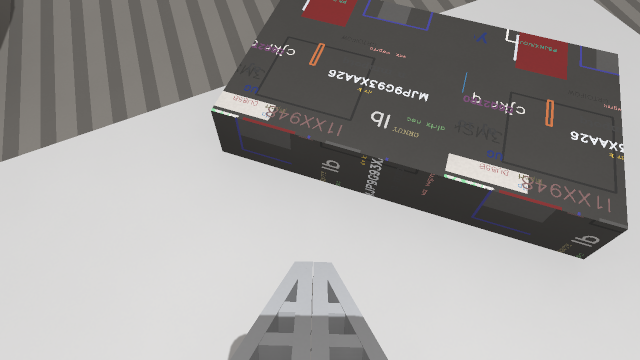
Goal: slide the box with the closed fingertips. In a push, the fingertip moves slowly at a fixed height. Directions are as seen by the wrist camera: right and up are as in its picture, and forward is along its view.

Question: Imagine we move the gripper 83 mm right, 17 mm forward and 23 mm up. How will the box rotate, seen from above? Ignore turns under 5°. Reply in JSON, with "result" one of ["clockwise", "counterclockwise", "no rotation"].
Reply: {"result": "counterclockwise"}

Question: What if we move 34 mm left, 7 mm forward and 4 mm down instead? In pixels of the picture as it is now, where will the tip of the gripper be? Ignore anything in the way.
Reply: (191, 286)

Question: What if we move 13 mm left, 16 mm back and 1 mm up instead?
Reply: (254, 288)
